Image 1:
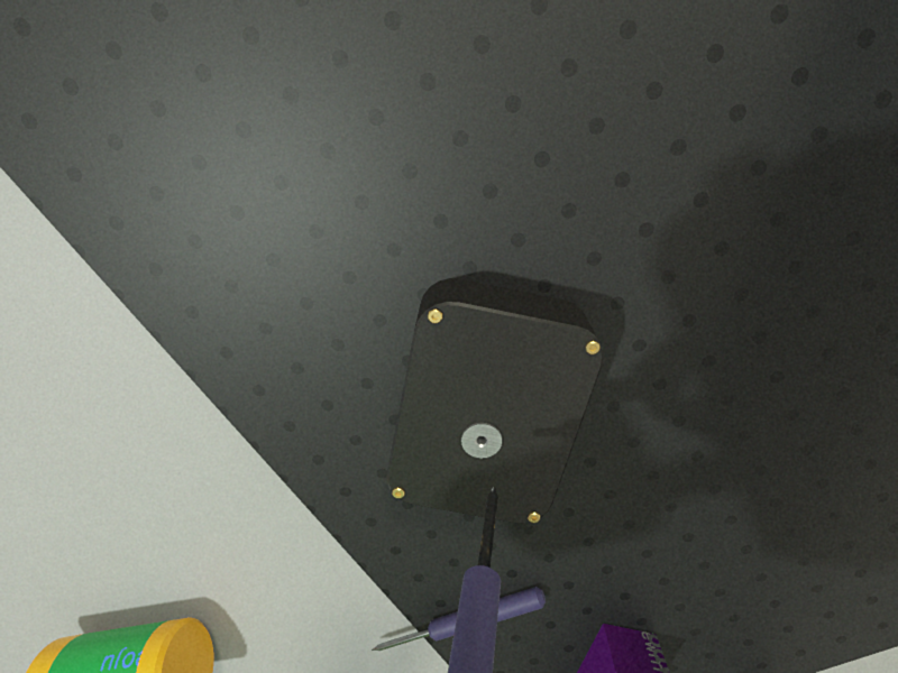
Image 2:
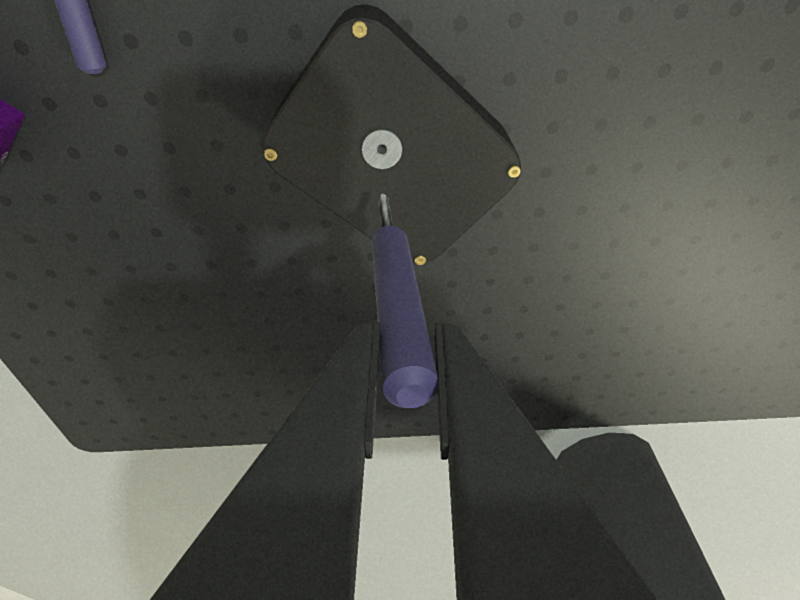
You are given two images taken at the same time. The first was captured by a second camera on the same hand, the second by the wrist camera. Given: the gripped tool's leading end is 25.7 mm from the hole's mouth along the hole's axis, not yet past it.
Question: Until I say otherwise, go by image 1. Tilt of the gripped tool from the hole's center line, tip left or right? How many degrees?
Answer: right, 8°
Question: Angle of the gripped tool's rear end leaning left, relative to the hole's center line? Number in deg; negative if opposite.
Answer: 8
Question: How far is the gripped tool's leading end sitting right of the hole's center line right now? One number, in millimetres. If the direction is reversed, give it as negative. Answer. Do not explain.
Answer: 3
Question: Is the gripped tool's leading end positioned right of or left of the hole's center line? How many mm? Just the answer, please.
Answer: right, 3 mm
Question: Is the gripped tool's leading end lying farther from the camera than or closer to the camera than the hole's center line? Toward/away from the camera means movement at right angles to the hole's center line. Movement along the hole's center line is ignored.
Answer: closer
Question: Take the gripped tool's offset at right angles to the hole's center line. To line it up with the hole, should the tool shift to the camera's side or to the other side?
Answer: the other side
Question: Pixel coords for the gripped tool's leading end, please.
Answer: (494, 487)
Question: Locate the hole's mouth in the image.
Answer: (481, 441)
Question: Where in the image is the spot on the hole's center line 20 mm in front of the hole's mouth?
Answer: (483, 479)
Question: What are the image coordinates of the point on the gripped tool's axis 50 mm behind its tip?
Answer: (474, 640)
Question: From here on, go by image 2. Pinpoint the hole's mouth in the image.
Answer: (382, 150)
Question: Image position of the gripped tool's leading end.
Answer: (382, 194)
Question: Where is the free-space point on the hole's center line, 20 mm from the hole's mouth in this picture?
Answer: (382, 175)
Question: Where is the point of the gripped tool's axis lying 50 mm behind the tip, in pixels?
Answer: (394, 273)
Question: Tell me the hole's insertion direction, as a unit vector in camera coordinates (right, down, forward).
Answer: [-0.03, -0.64, 0.77]
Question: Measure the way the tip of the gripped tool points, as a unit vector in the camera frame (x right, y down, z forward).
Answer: [-0.08, -0.54, 0.84]
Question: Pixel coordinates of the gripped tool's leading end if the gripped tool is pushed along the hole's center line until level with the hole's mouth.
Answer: (382, 159)
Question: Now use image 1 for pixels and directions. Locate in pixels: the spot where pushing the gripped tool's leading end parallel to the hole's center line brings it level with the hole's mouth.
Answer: (490, 437)
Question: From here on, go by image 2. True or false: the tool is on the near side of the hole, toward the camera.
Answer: False
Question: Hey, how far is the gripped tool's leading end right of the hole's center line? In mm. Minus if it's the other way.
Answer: 0
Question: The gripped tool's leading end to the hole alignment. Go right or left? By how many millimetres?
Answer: 0 mm
